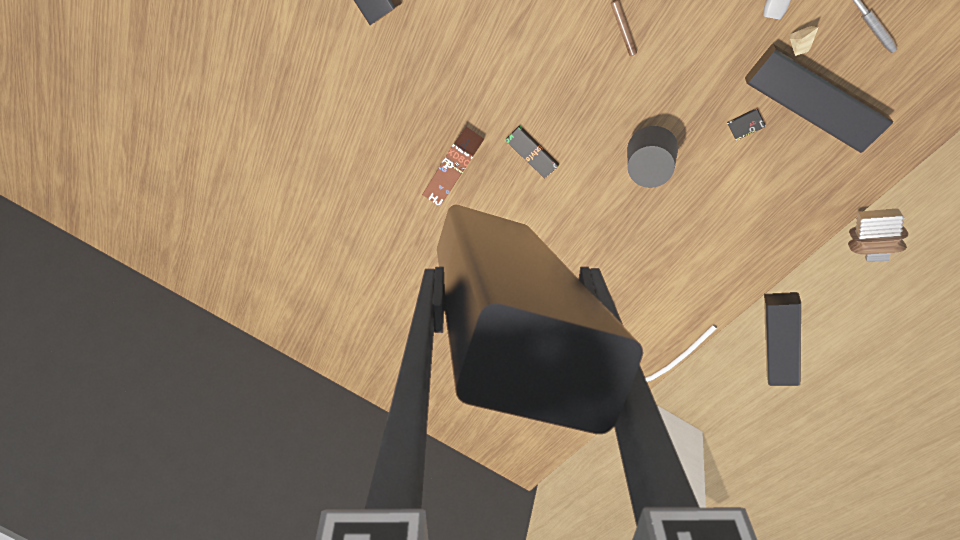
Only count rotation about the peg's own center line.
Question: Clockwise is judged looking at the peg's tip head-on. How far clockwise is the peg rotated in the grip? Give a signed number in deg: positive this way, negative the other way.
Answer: -17
